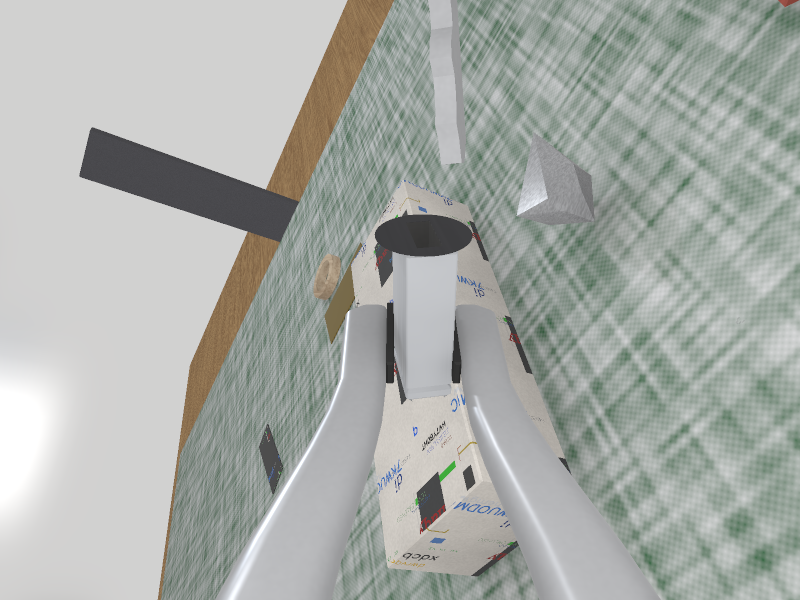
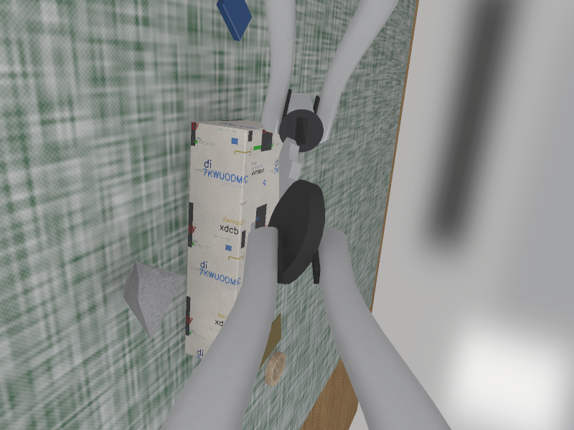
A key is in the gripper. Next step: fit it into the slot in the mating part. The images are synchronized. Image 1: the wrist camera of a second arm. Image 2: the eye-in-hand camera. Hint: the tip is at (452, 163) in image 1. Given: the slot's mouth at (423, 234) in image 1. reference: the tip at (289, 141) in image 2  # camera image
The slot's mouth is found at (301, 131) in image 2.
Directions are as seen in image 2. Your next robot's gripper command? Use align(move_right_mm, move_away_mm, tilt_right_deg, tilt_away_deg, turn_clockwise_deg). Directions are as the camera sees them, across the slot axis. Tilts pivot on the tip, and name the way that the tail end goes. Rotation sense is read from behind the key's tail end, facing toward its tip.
align(3.9, 0.5, 2, -20, -24)
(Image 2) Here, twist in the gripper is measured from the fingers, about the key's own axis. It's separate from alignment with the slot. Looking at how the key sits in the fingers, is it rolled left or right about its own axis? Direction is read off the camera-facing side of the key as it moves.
right
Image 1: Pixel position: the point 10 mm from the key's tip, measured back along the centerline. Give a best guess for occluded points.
(447, 84)
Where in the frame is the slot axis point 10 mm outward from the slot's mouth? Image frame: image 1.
(424, 165)
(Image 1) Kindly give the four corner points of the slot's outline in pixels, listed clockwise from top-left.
(405, 222), (429, 221), (442, 246), (417, 248)
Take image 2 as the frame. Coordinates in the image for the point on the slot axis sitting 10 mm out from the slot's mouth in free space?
(302, 141)
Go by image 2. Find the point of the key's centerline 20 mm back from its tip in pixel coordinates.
(290, 191)
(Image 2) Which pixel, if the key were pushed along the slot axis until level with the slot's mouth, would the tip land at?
(288, 131)
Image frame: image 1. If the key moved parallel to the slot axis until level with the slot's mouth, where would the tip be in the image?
(450, 231)
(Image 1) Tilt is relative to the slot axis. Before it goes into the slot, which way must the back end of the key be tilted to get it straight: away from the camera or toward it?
The back end must be tilted 19.5° toward the camera.
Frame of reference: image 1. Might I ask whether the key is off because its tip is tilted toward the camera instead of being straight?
Yes
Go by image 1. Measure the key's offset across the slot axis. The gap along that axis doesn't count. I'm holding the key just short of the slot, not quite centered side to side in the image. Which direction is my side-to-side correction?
Leftward.
